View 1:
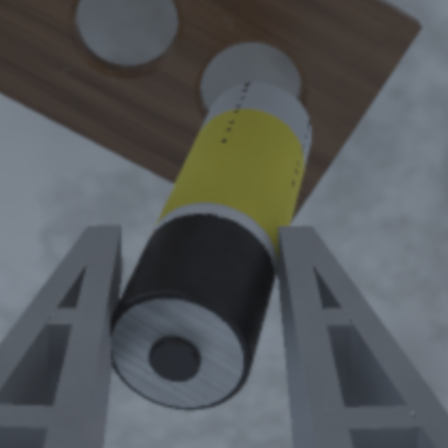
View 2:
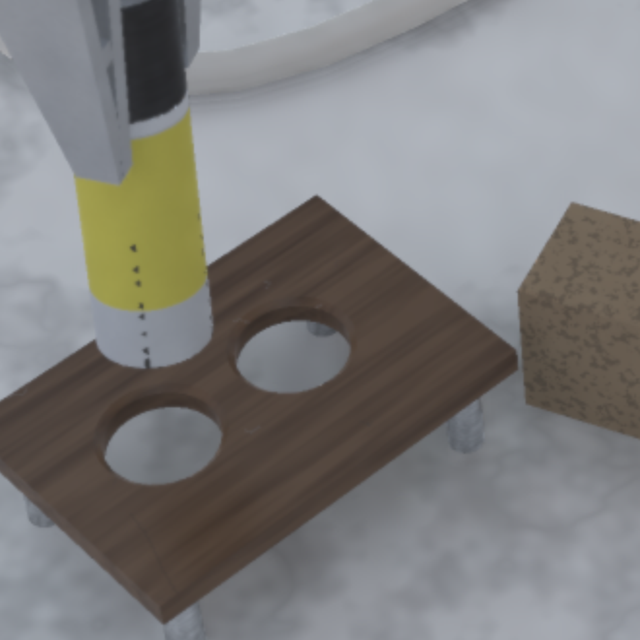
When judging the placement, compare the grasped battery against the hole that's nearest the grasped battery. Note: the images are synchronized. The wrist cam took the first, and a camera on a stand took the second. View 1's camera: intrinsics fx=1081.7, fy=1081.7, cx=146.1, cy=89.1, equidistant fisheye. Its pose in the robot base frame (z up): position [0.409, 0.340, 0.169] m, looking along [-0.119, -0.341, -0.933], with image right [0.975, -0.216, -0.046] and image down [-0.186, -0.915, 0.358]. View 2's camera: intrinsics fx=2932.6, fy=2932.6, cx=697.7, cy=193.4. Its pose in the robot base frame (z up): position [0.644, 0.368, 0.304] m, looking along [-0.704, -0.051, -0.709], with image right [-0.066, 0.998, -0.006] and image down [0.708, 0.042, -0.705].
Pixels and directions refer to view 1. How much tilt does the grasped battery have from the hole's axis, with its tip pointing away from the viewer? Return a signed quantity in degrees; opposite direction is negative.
-1

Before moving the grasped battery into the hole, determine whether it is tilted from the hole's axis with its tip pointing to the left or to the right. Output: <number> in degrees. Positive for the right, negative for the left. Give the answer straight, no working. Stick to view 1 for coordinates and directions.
+12

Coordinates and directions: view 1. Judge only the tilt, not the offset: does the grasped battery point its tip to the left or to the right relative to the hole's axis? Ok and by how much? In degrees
12 deg right

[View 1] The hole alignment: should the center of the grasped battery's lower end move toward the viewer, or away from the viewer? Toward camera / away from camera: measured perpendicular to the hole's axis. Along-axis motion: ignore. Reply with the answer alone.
away

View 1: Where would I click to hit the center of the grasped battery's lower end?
[259, 130]

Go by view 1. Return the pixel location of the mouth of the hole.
[251, 92]

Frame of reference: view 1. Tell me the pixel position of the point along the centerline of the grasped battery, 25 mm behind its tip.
[225, 223]

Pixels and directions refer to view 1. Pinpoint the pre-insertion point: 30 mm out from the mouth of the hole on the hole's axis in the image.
[261, 178]

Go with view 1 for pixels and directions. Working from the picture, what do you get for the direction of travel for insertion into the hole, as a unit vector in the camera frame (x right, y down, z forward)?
[0.05, -0.36, 0.93]

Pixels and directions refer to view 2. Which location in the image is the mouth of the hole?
[161, 433]

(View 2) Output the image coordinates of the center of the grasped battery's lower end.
[155, 335]

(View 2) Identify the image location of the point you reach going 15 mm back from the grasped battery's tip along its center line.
[142, 235]

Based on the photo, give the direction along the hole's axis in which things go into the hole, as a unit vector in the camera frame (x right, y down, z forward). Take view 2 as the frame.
[0.01, 0.71, 0.71]

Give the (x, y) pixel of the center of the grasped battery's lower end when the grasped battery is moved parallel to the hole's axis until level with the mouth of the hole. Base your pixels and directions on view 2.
[175, 437]

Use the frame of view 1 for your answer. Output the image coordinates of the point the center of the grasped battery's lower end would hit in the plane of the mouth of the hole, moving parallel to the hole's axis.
[252, 79]
